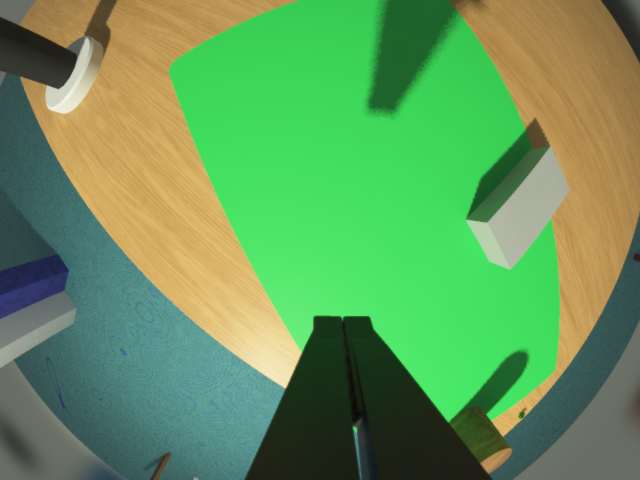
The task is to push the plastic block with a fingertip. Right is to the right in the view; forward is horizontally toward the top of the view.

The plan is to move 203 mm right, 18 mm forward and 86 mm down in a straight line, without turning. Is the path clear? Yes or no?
No
